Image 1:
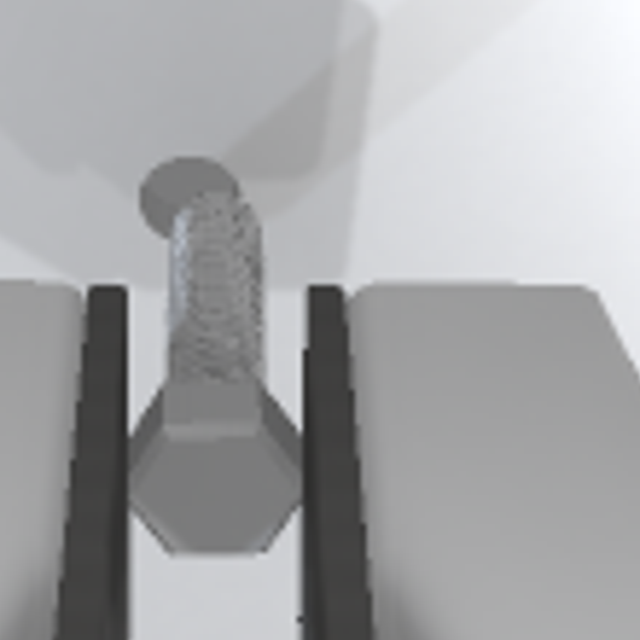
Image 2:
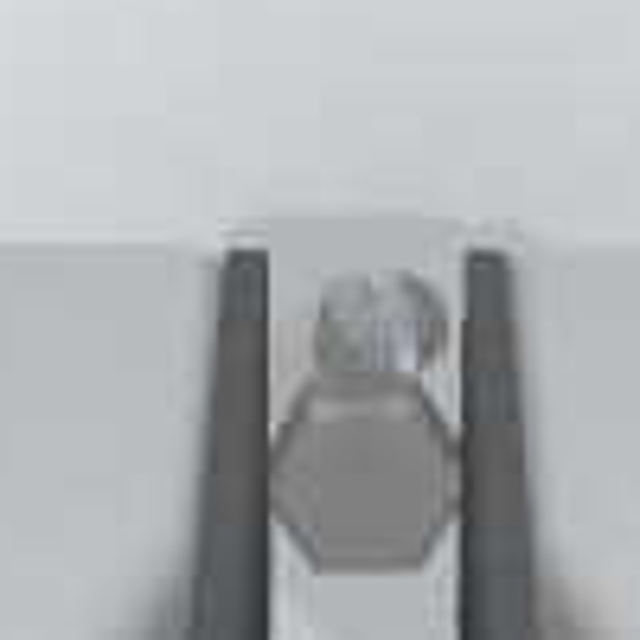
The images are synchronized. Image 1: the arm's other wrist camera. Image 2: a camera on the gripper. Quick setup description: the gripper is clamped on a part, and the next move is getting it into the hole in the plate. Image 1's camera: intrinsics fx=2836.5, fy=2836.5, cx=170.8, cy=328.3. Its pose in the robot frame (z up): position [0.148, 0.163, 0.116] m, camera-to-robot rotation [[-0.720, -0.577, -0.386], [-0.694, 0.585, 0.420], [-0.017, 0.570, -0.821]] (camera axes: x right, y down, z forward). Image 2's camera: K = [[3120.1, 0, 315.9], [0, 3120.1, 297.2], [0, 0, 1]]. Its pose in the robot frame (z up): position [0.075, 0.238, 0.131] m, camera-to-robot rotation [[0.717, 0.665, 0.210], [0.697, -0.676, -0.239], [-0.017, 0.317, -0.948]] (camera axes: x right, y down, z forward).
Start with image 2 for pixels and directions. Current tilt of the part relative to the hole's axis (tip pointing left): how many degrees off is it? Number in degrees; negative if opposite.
0
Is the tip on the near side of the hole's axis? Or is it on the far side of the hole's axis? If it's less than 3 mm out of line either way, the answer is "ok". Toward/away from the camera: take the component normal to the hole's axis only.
ok
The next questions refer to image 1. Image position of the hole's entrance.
(190, 200)
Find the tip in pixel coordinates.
(216, 230)
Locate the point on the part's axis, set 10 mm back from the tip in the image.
(215, 368)
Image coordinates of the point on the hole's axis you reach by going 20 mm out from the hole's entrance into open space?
(184, 491)
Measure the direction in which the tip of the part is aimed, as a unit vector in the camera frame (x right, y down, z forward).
[0.02, -0.57, 0.82]
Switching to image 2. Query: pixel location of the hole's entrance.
(394, 324)
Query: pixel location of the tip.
(366, 317)
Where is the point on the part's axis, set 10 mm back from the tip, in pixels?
(365, 407)
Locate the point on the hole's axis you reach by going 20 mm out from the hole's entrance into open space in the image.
(398, 518)
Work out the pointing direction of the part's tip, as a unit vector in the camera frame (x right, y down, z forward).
[0.02, -0.32, 0.95]
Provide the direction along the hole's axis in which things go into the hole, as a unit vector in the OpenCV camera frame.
[0.02, -0.32, 0.95]
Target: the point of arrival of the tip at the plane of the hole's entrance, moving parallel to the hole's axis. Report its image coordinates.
(366, 307)
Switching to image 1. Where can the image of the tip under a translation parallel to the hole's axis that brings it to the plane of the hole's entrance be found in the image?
(216, 214)
